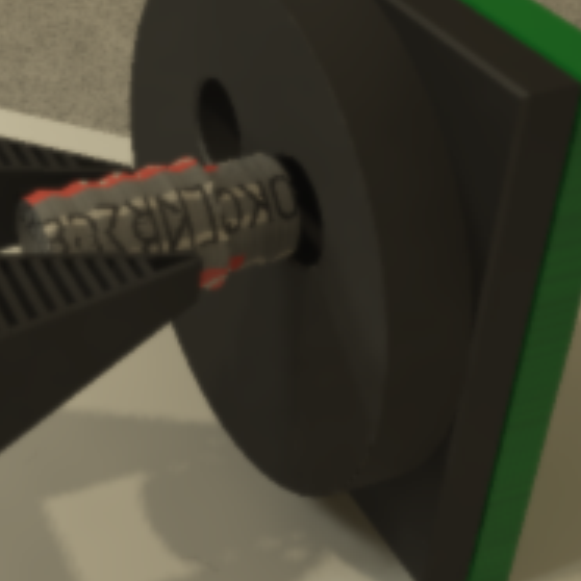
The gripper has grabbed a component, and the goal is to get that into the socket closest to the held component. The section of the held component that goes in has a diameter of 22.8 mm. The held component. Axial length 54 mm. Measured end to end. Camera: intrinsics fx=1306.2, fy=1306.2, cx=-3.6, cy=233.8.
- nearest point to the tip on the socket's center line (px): [280, 215]
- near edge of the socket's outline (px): [317, 206]
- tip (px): [274, 205]
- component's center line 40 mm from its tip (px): [99, 246]
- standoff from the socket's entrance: 3 mm
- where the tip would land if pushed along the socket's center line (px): [287, 202]
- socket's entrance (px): [292, 212]
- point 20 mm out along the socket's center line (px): [206, 232]
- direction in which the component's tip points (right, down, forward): [0.95, -0.22, 0.22]
